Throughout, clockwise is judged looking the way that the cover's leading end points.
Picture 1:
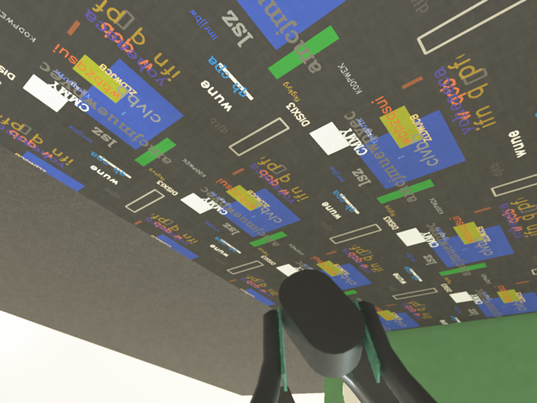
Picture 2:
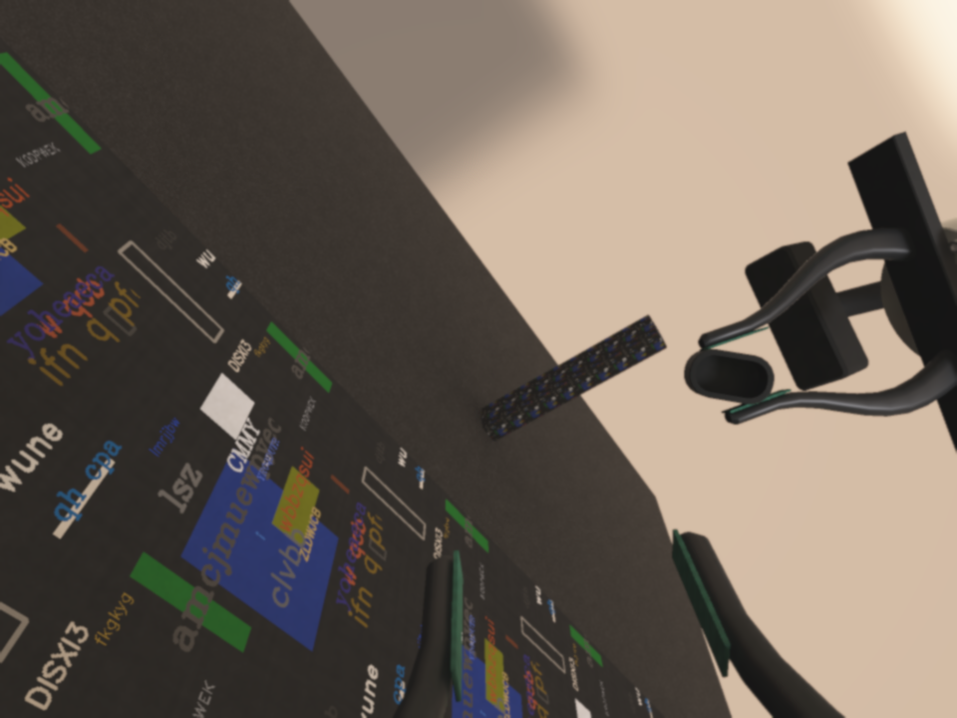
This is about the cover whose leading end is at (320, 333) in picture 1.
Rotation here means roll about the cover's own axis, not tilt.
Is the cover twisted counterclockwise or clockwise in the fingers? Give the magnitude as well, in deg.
counterclockwise, 29°
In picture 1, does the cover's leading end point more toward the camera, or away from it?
away
